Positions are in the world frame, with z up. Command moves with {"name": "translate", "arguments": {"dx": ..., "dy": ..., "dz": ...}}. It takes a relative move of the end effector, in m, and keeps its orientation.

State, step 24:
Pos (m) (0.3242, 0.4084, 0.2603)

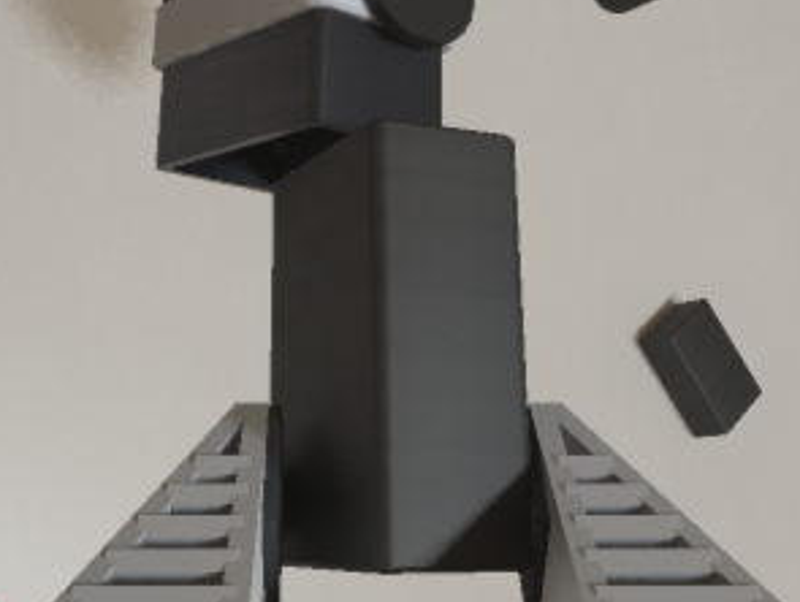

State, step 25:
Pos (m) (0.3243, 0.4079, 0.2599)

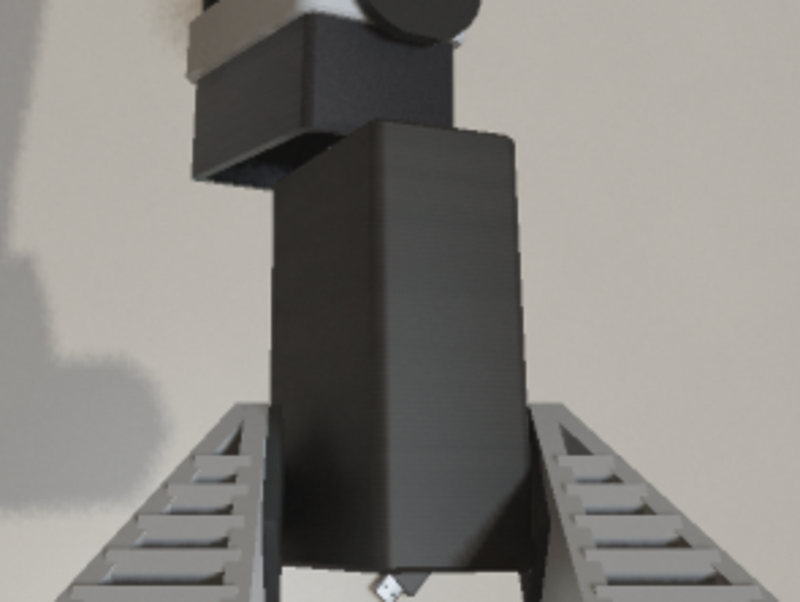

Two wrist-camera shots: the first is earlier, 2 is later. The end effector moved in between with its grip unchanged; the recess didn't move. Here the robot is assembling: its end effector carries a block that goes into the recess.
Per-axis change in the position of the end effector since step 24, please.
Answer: (0.0001, -0.0005, -0.0004)
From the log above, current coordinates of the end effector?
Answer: (0.3243, 0.4079, 0.2599)
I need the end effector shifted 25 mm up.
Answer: {"name": "translate", "arguments": {"dx": 0.0000, "dy": 0.0000, "dz": 0.0250}}
